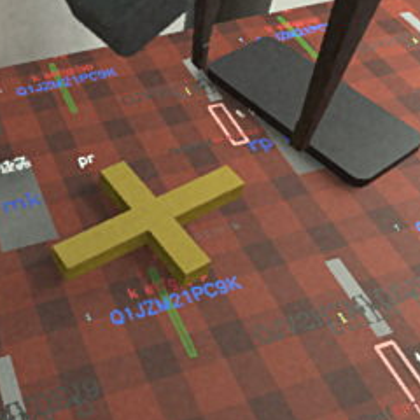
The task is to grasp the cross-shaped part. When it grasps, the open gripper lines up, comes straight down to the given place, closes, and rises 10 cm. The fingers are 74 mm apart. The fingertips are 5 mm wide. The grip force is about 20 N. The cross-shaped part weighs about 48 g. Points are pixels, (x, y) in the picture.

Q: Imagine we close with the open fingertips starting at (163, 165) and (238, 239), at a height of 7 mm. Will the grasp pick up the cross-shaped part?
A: Yes
